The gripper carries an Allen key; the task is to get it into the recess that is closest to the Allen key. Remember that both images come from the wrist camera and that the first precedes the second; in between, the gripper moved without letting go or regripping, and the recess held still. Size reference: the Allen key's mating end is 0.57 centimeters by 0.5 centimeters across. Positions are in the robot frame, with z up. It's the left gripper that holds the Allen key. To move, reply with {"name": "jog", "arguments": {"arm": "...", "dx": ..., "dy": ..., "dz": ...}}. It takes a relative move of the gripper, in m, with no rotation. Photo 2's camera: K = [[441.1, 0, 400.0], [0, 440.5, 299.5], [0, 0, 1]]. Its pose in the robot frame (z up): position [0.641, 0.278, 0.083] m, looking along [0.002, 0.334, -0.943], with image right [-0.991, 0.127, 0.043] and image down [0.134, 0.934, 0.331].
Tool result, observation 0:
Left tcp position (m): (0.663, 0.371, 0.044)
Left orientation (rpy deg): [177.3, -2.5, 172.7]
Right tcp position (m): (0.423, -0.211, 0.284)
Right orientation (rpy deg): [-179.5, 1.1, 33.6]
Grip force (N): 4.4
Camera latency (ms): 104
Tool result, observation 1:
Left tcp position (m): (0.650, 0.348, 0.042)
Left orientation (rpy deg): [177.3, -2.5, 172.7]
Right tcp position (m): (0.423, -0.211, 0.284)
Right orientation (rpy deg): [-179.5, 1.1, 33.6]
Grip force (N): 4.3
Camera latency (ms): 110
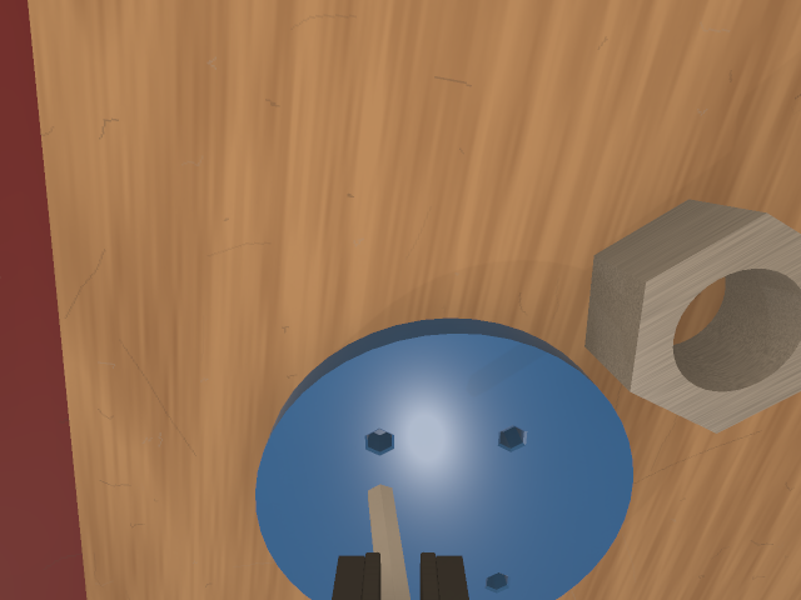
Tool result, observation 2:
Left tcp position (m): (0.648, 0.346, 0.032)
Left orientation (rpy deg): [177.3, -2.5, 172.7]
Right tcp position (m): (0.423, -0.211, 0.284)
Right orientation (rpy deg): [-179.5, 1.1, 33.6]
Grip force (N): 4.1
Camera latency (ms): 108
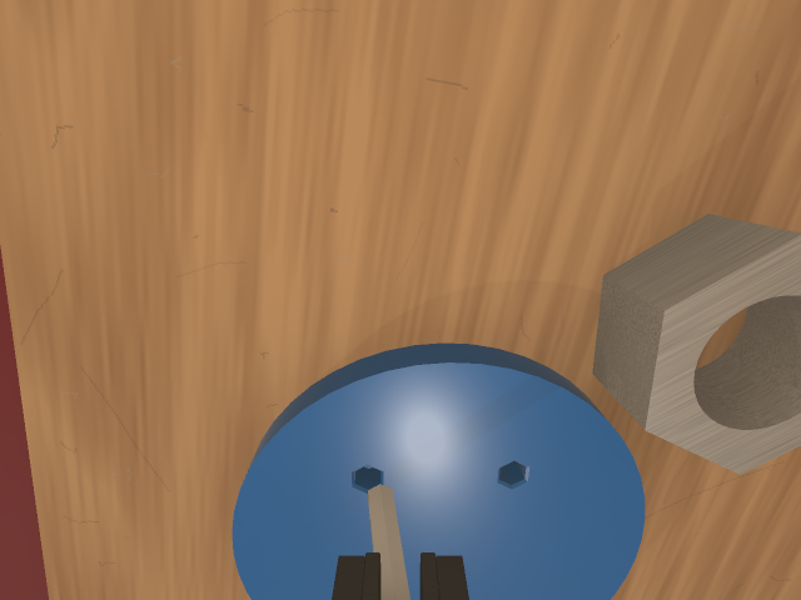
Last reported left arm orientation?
[177.3, -2.5, 172.7]

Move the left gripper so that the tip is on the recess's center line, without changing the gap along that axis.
{"name": "jog", "arguments": {"arm": "left", "dx": 0.002, "dy": -0.002, "dz": 0.000}}
